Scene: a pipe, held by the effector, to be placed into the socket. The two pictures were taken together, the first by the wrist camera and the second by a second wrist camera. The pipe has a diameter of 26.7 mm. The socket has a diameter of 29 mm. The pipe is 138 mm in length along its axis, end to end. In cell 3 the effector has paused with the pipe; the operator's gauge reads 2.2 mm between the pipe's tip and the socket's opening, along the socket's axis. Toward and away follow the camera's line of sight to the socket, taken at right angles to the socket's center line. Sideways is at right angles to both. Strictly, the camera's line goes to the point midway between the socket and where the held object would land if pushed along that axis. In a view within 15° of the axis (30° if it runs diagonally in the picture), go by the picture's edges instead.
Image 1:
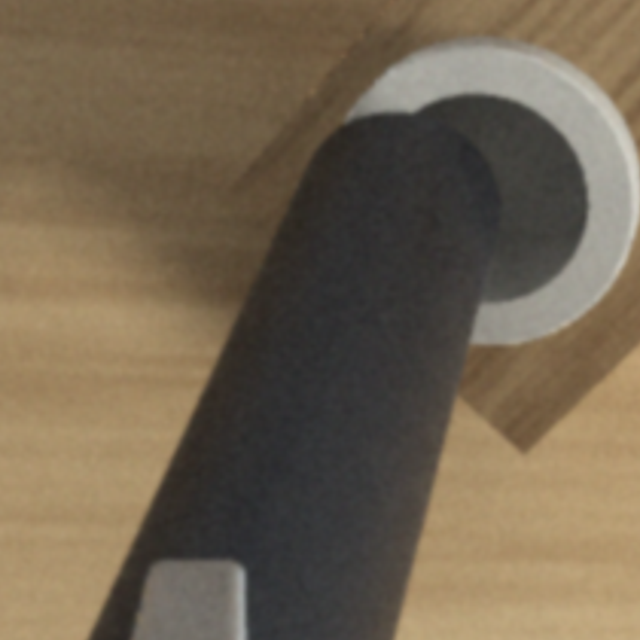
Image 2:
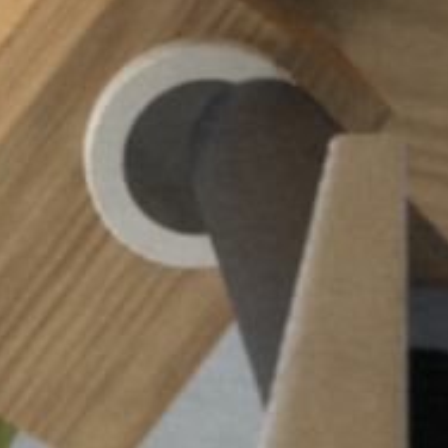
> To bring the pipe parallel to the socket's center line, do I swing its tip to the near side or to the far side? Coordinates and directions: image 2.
Near side
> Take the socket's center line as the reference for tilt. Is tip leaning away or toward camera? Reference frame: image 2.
away
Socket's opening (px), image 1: (478, 200)
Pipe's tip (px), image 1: (400, 204)
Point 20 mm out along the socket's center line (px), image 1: (449, 247)
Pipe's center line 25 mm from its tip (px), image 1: (368, 293)
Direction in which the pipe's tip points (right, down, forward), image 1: [0.21, -0.46, 0.86]
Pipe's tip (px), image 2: (262, 152)
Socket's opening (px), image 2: (204, 157)
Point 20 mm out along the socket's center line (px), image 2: (221, 196)
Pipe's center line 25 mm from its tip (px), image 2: (279, 180)
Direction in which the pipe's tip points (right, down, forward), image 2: [-0.21, -0.04, 0.98]
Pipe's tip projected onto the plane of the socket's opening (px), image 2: (260, 148)
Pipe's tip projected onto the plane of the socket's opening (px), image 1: (403, 199)
